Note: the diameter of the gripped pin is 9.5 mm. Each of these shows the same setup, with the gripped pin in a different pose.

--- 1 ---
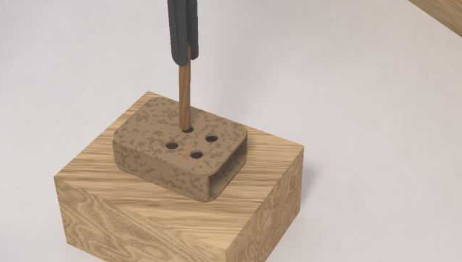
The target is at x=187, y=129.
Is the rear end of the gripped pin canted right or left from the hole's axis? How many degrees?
3 degrees right
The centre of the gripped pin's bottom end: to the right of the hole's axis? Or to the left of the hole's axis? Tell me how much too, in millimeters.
2 mm left
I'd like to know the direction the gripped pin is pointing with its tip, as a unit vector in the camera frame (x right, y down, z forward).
[-0.04, 0.84, 0.54]

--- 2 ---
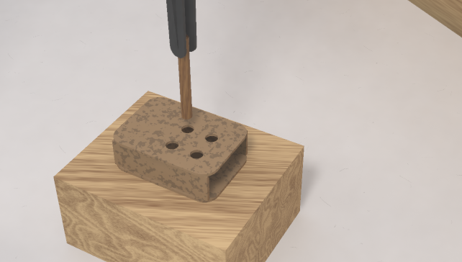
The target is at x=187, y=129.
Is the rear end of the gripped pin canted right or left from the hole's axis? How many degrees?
0 degrees
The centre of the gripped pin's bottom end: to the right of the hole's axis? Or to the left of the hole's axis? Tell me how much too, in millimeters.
0 mm
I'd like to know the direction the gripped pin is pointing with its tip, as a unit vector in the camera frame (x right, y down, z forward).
[-0.01, 0.80, 0.60]

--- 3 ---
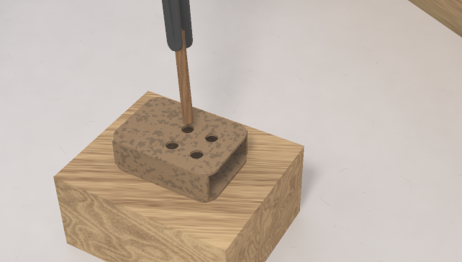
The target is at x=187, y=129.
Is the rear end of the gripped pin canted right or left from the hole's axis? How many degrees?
3 degrees left
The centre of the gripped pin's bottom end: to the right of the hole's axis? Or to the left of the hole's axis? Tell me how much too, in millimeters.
1 mm right
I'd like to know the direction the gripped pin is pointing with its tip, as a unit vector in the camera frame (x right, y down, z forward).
[0.08, 0.95, 0.30]

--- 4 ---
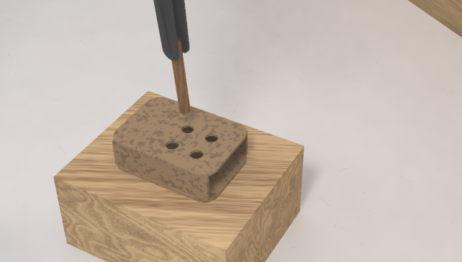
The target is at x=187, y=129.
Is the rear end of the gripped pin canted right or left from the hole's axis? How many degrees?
4 degrees left
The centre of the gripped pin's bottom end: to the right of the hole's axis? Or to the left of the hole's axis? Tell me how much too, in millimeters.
1 mm left
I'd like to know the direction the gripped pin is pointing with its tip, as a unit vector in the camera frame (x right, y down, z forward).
[0.04, 0.69, 0.73]

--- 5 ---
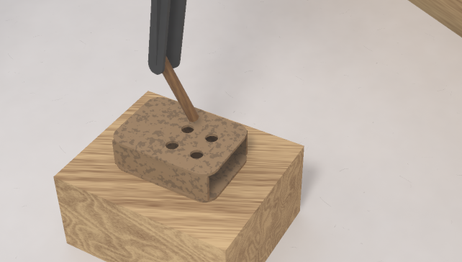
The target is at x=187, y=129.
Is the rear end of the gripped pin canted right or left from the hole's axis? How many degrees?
18 degrees left
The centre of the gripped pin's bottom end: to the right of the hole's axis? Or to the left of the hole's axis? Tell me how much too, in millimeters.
6 mm right
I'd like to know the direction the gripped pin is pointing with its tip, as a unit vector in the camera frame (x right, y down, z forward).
[0.28, 0.63, 0.72]

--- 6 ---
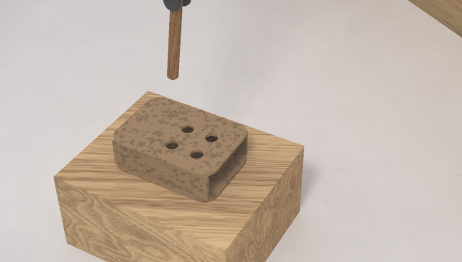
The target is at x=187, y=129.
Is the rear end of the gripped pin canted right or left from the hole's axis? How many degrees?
5 degrees right
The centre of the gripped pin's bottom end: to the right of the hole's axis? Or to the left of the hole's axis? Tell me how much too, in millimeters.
10 mm left
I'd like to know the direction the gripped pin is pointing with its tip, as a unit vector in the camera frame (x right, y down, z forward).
[-0.10, 0.80, 0.59]
